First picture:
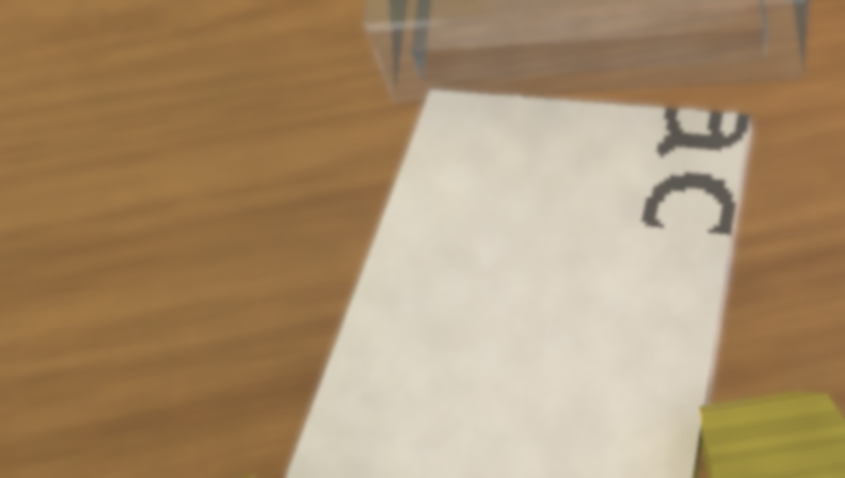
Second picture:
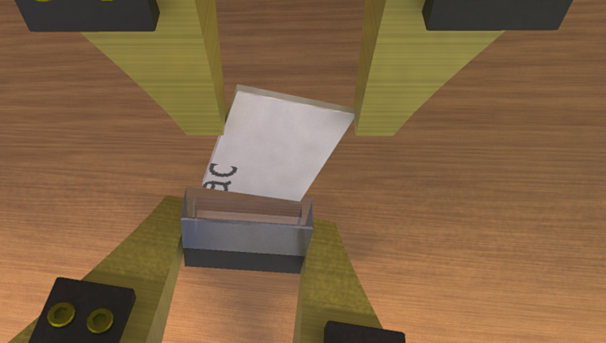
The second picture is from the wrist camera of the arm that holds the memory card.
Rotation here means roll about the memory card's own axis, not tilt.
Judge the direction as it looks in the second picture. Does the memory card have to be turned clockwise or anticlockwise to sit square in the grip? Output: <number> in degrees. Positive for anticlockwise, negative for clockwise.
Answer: -4
